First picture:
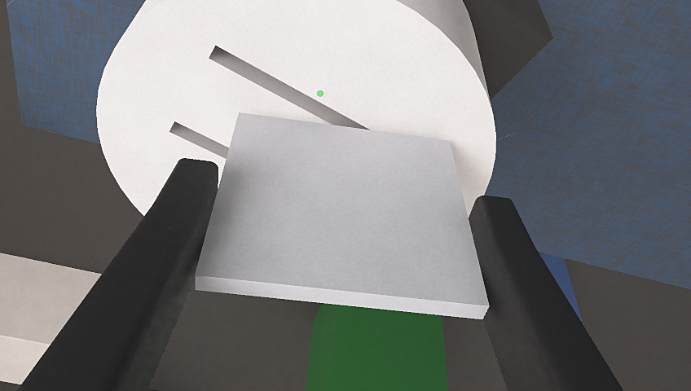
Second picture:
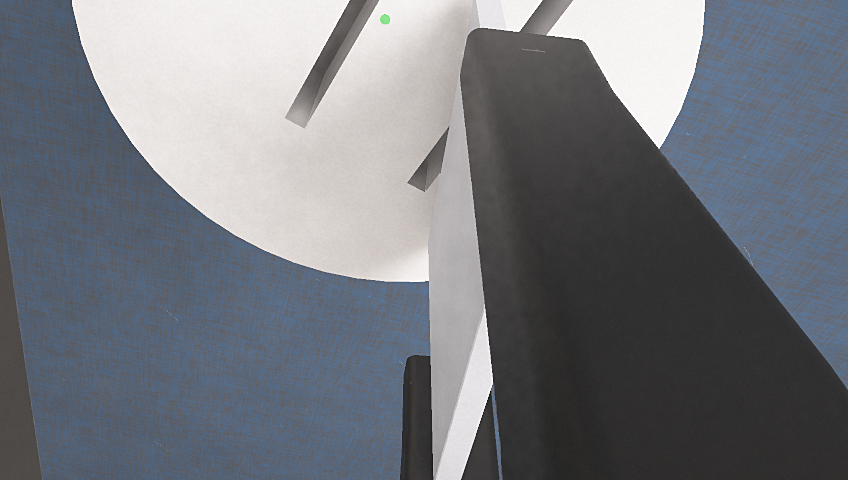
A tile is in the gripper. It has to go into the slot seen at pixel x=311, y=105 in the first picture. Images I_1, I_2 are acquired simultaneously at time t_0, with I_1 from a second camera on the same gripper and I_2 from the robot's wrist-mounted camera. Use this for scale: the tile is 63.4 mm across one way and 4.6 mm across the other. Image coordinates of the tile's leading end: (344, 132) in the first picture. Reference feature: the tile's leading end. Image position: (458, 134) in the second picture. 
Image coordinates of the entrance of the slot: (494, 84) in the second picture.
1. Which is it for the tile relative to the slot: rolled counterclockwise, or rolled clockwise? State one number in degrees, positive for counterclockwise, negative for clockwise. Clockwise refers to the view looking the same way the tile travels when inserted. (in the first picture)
24

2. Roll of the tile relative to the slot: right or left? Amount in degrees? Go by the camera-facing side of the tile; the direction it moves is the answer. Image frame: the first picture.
24° left

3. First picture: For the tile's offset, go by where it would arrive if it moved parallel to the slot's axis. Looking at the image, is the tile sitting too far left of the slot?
No

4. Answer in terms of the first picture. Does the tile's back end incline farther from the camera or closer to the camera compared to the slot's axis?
Closer

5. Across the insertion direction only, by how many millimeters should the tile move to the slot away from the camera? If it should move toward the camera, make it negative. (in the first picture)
-6.0 mm

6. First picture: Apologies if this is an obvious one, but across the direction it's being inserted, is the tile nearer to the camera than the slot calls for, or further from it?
further

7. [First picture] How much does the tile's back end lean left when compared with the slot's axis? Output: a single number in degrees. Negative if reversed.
-2

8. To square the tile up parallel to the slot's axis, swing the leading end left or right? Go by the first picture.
Right

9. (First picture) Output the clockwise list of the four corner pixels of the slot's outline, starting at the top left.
(215, 45), (403, 147), (393, 157), (208, 58)

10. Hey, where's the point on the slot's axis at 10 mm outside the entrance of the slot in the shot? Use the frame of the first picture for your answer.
(308, 126)

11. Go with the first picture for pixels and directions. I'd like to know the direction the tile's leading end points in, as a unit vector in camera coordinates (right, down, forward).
[0.00, -0.64, 0.77]

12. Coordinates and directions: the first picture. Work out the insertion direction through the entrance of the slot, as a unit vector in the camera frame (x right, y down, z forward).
[0.05, -0.69, 0.72]

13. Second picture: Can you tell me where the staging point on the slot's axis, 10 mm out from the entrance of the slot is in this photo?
(494, 108)

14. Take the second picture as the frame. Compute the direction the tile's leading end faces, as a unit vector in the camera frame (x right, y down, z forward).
[-0.01, -0.68, 0.73]

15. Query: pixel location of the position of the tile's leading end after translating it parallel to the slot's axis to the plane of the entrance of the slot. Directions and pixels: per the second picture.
(459, 126)

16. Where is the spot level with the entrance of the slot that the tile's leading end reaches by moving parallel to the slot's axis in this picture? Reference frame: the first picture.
(345, 126)

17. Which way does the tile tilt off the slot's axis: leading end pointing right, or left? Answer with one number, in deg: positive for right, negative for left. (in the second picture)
-4

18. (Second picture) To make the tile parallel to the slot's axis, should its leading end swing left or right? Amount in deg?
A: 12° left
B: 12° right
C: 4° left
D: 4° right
D

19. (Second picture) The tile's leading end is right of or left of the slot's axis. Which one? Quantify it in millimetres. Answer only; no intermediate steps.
7.4 mm left

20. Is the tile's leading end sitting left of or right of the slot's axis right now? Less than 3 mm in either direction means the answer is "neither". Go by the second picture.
Left
